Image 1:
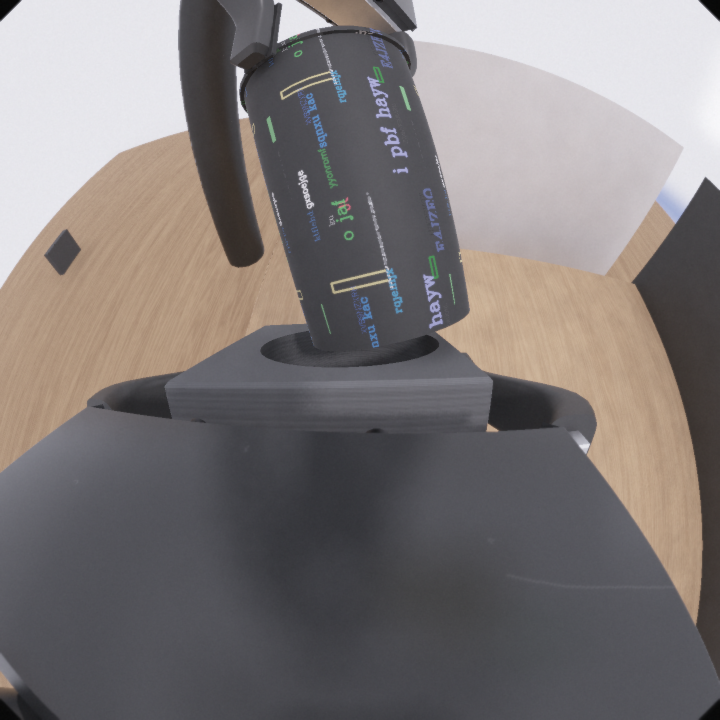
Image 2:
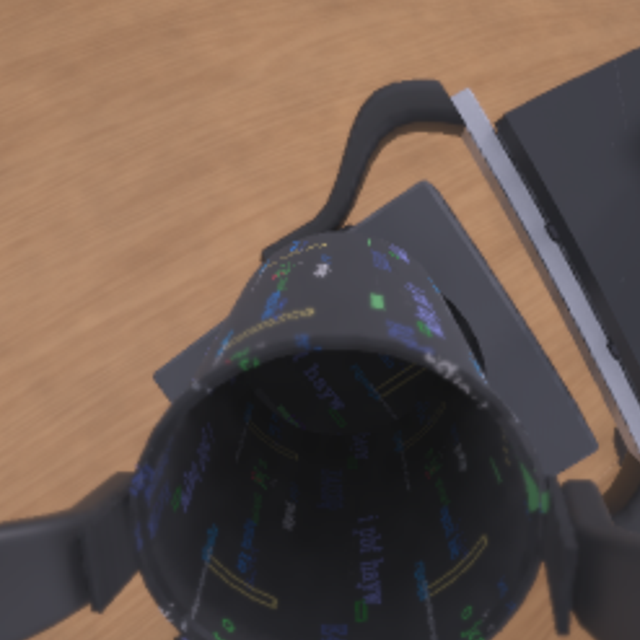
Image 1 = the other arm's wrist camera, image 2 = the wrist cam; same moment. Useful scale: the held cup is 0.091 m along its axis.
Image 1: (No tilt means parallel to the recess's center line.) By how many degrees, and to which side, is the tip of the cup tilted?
12.5° to the right
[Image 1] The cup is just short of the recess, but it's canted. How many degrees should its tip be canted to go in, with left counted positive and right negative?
+12.5°
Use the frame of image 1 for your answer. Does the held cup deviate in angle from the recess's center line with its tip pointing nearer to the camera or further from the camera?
further
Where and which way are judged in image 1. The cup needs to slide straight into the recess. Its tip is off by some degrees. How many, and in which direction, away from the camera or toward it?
2.4 degrees, away from the camera.
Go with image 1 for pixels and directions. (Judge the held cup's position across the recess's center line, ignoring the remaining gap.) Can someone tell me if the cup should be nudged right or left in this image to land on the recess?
It should be nudged left.
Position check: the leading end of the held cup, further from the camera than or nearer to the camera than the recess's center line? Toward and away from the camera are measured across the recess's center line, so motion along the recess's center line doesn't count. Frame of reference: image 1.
nearer
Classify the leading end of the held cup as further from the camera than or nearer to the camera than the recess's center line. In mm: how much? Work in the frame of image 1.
3.4 mm nearer
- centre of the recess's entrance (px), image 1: (349, 341)
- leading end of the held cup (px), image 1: (390, 322)
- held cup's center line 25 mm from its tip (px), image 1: (372, 249)
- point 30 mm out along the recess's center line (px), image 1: (346, 255)
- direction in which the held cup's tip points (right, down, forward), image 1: [0.24, 0.92, 0.29]
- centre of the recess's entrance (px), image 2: (365, 387)
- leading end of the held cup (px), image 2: (340, 338)
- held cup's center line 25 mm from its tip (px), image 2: (340, 374)
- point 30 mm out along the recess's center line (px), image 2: (347, 416)
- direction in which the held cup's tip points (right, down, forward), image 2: [-0.04, -0.47, 0.88]
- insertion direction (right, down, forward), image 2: [0.12, -0.32, 0.94]
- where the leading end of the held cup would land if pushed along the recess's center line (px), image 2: (345, 334)
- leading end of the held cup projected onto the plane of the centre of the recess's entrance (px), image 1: (390, 342)
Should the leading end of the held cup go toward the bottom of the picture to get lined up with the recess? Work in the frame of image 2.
yes
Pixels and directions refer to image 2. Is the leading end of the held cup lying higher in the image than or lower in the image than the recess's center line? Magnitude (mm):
13.6 mm higher
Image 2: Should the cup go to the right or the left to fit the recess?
It should go to the right.
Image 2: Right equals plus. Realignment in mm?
5.1 mm
